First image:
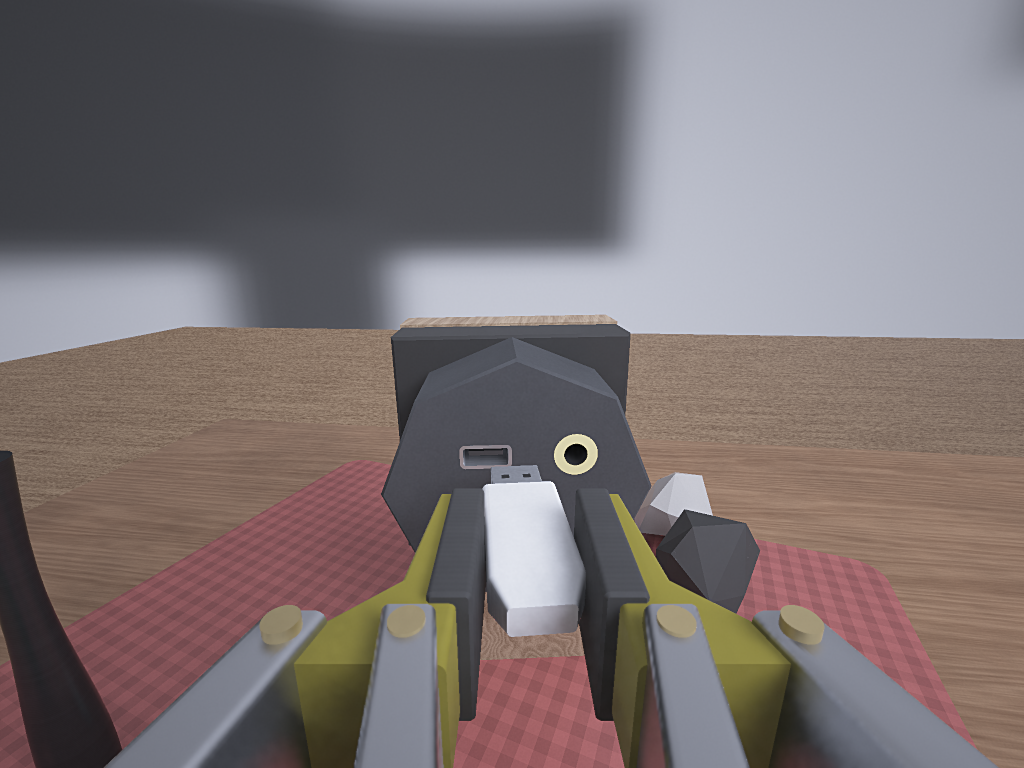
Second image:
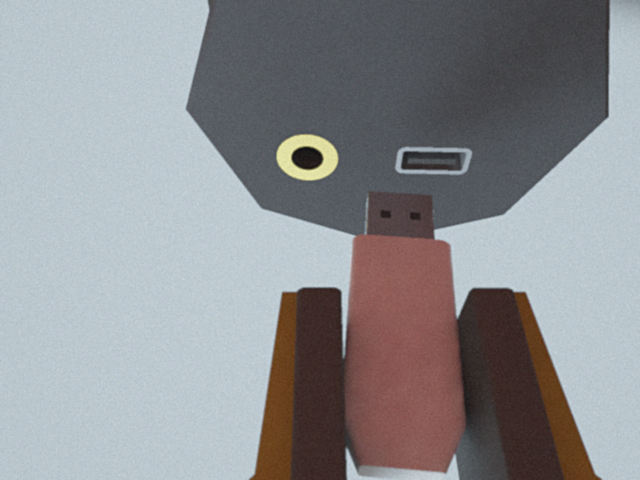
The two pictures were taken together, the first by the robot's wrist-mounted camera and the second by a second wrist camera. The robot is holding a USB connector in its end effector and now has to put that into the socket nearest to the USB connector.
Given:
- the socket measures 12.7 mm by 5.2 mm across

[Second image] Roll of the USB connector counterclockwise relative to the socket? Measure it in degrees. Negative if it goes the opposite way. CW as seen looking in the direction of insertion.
-1
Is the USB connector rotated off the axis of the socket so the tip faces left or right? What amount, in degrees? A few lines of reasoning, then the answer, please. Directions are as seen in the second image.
Tip at (398,200)
30 mm back along its center line: (399,343)
If it were straight, that would be at (408,344)
The difference has a component of 8.9 px left
At about 6.54 px/mm, that's 8.9 / 6.54 = 1.4 mm
Its tail end leans asin(1.4 / 30) = 3° that way, so its tip points right
=> 3 degrees right
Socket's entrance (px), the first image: (485,457)
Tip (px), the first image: (513,473)
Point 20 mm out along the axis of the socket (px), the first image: (484,493)
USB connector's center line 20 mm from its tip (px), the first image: (522,516)
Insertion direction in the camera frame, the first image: [-0.04, -0.28, 0.96]
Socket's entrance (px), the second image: (432,160)
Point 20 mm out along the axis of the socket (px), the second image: (443,238)
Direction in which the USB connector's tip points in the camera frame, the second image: [0.09, -0.79, 0.61]
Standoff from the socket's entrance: 10.7 mm
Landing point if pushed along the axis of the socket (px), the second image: (396,161)
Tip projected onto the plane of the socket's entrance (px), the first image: (512,455)
